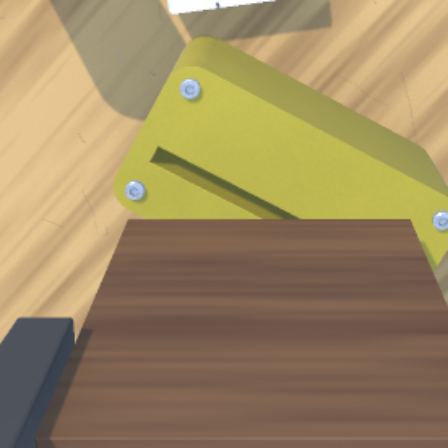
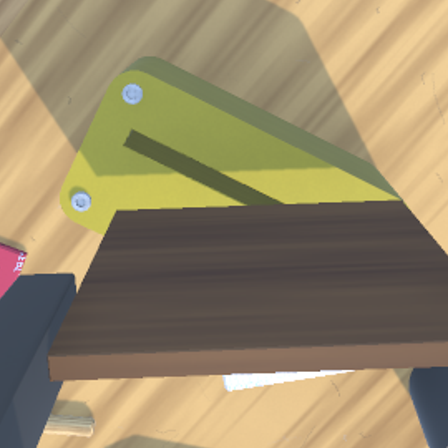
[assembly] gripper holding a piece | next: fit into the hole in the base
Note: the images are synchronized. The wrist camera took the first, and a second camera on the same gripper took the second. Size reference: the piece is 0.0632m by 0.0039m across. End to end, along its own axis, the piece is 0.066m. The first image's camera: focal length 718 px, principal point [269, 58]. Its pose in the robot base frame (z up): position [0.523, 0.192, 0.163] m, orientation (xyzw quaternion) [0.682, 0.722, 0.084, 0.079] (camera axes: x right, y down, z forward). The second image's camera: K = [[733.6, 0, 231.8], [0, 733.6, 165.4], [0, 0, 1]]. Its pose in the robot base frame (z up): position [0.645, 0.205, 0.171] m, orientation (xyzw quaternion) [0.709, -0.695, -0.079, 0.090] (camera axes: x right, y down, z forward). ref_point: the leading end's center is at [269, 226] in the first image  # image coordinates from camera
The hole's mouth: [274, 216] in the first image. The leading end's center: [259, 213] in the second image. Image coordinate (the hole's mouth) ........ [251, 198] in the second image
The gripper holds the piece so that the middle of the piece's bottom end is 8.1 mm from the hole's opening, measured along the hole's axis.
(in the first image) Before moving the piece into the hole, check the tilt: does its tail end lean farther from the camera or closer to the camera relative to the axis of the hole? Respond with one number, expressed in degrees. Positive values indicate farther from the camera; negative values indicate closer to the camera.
0
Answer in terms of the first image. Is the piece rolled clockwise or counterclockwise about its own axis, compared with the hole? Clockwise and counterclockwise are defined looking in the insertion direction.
Counterclockwise
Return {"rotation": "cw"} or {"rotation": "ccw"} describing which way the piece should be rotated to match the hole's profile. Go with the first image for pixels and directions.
{"rotation": "cw"}
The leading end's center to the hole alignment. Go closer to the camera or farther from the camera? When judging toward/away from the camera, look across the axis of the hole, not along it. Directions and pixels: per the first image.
Farther
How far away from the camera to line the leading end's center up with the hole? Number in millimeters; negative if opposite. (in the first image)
1.2
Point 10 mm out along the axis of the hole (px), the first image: [275, 235]
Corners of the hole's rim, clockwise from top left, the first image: [158, 147], [394, 267], [385, 281], [150, 162]
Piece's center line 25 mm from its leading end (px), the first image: [269, 286]
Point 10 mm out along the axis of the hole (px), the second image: [253, 210]
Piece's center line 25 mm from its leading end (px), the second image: [265, 252]
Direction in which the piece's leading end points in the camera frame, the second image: [-0.01, -0.24, 0.97]
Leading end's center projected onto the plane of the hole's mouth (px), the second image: [257, 202]
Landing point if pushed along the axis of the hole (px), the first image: [269, 211]
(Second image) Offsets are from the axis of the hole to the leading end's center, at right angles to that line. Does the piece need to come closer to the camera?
Yes.
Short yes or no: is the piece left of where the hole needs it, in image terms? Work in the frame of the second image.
No
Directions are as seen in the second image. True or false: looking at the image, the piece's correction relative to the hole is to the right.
False
